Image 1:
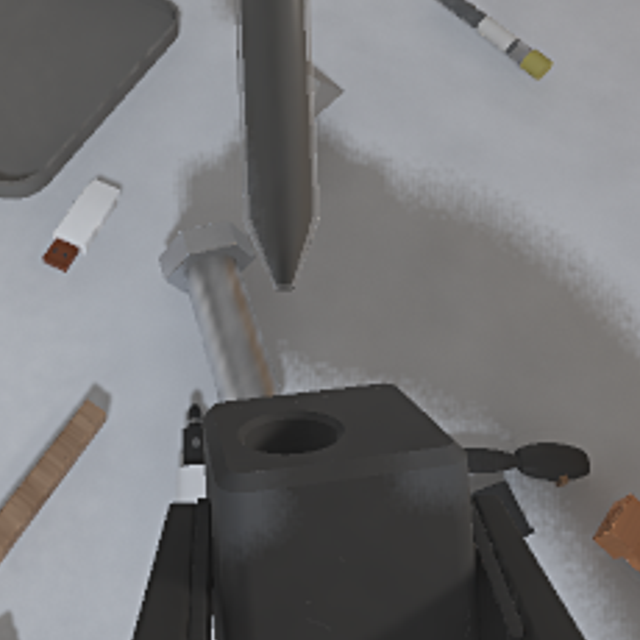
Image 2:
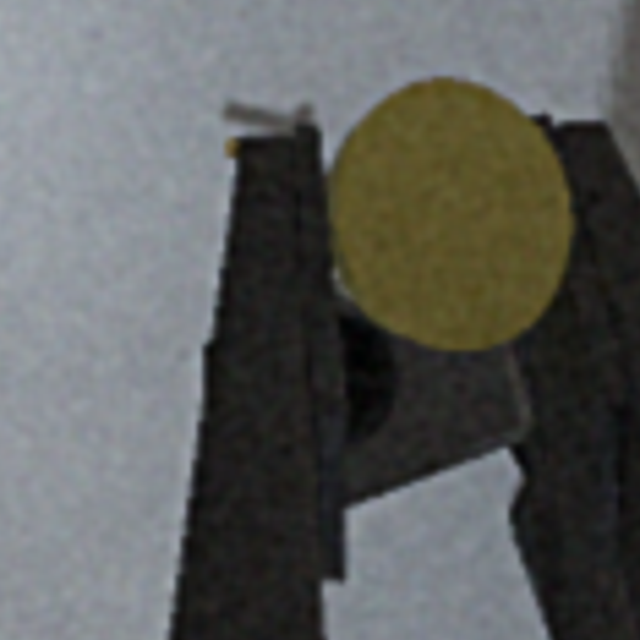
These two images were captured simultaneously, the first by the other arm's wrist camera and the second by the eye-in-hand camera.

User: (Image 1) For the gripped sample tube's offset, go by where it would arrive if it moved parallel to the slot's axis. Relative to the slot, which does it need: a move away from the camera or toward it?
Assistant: toward
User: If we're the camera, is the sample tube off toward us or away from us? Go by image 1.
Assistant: away from us
